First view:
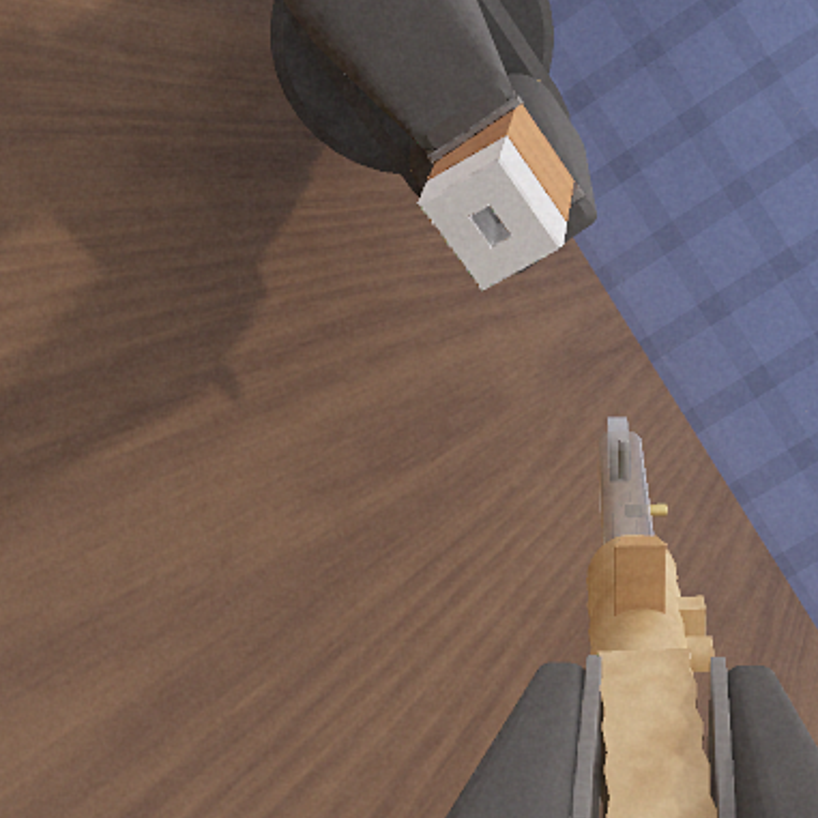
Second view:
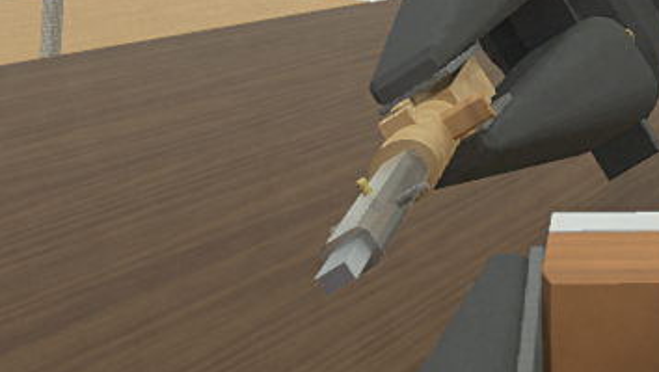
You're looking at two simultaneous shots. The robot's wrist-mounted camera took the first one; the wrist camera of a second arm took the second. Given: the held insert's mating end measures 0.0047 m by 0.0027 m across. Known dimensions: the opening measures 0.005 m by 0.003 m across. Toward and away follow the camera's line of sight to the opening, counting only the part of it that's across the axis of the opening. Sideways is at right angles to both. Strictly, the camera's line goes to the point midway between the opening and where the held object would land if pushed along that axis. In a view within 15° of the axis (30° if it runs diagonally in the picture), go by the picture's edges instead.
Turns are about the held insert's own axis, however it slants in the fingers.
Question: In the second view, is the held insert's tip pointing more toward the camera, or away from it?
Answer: toward
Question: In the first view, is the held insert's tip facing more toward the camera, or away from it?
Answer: away
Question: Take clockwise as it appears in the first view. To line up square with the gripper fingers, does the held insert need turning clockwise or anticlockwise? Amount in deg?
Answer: 0°
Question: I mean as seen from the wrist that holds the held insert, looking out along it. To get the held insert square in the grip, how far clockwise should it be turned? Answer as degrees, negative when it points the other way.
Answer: 0
